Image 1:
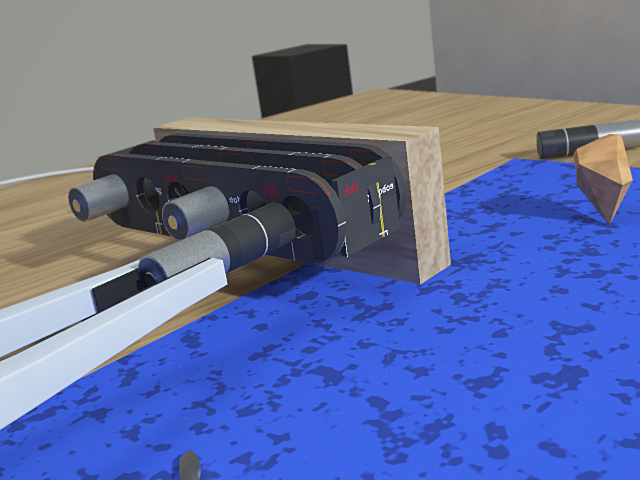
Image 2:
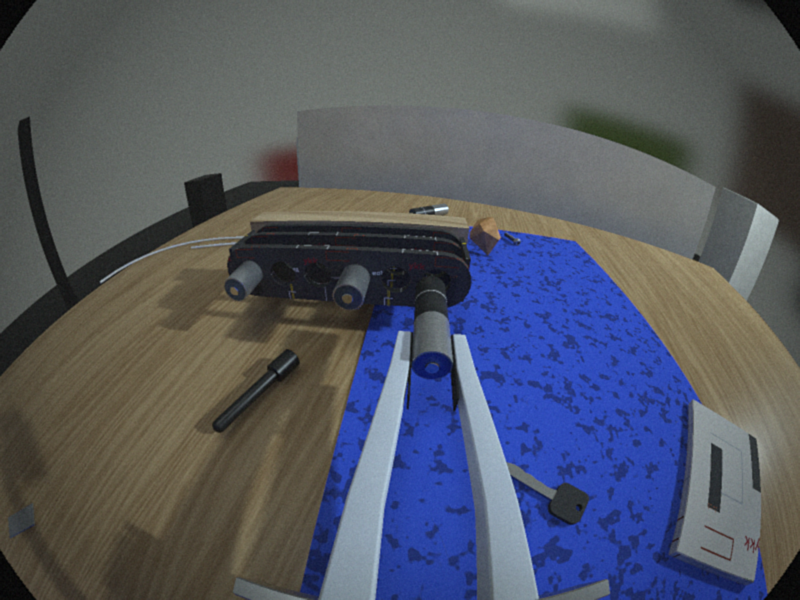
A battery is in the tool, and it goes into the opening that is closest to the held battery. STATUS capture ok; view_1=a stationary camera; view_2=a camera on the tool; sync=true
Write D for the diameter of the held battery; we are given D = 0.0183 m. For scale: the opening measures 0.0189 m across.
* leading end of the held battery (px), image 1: (279,223)
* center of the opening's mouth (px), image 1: (296,217)
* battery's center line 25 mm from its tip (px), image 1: (235,243)
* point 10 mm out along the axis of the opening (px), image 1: (279,225)
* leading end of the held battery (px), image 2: (430,288)
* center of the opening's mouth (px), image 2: (436,282)
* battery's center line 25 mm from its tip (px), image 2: (431,312)
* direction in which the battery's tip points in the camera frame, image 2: [0.07, -0.55, 0.83]
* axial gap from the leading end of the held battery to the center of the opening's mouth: 6.3 mm
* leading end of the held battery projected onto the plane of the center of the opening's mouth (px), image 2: (430,283)
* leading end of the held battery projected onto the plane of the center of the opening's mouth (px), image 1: (290,218)

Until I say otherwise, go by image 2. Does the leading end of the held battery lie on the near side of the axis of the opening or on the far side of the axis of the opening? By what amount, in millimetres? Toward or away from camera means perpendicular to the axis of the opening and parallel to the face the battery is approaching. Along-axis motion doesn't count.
0.5 mm to the far side

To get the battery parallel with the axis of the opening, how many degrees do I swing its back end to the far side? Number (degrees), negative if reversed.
1

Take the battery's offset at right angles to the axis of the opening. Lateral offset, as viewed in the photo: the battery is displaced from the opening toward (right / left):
Left

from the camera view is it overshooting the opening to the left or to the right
to the left

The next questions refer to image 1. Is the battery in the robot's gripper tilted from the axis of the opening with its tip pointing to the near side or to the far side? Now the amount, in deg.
0°
